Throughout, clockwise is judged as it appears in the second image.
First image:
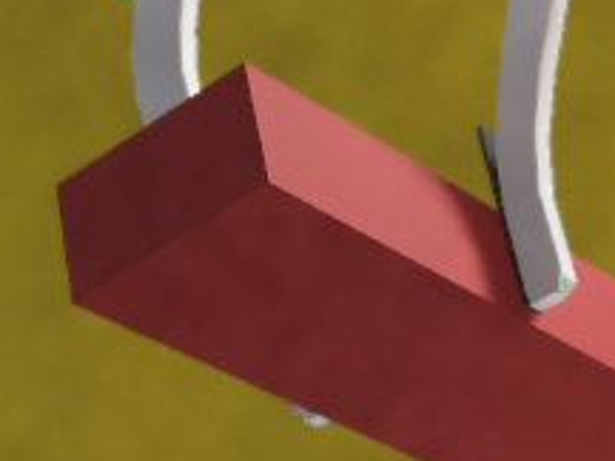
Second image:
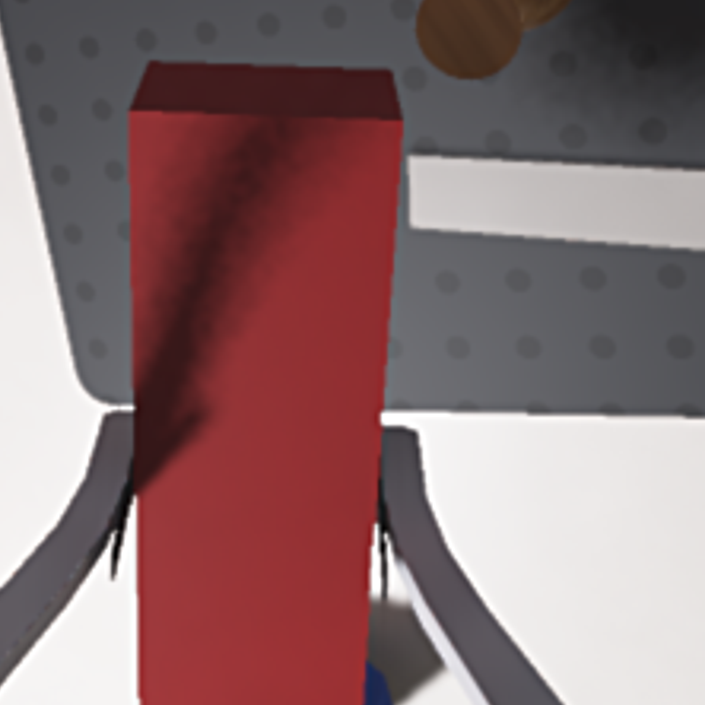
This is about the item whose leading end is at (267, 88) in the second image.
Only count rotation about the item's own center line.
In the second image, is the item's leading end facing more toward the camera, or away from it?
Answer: toward
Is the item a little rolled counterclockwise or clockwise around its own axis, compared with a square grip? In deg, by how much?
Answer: 1° counterclockwise
